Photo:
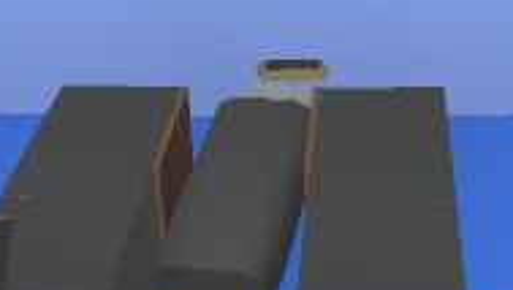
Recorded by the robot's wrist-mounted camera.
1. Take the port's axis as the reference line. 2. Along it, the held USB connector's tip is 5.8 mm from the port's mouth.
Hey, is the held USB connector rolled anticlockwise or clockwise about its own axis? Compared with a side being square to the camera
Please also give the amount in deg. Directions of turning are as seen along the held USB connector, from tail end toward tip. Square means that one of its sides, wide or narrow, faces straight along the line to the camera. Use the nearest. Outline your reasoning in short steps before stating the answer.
Across its tip, its midline runs from (247, 90) to (314, 95)
Square to the camera, that would run from (248, 81) to (313, 104)
So it's rolled about 19° anticlockwise
Answer: Anticlockwise, 19°
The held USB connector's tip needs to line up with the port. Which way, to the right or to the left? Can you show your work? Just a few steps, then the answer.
Tip at (280, 93), port at (292, 70)
Gap along the axis ≈ 5.8 mm
Pushed straight in, it lands at (285, 66)
Its miss has a component of 7.8 px to the left
Scale that way ≈ 8.18 px/mm
Offset = 7.8 / 8.18 = 1.0 mm
Answer: Right
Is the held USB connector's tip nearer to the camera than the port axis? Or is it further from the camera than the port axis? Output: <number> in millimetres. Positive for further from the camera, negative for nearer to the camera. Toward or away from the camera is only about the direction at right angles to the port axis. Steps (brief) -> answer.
Tip at (280, 93), port at (292, 70)
Gap along the axis ≈ 5.8 mm
Pushed straight in, it lands at (285, 66)
Its miss has a component of 2.7 px nearer to the camera
Scale that way ≈ 6.81 px/mm
Offset = 2.7 / 6.81 = 0.4 mm
Answer: -0.4
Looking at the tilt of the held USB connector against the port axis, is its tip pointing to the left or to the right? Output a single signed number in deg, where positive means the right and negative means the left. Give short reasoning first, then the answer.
Tip at (280, 93)
30 mm back along its center line: (223, 260)
If it were straight, that would be at (253, 261)
The difference has a component of 29.9 px to the left
At about 10.07 px/mm, that's 29.9 / 10.07 = 3.0 mm
Its tail end leans asin(3.0 / 30) = 6° that way, so its tip points to the right
Answer: +6
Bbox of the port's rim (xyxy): [256, 59, 328, 81]
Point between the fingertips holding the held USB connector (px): (253, 135)
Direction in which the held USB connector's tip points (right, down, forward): [0.07, -0.45, 0.89]
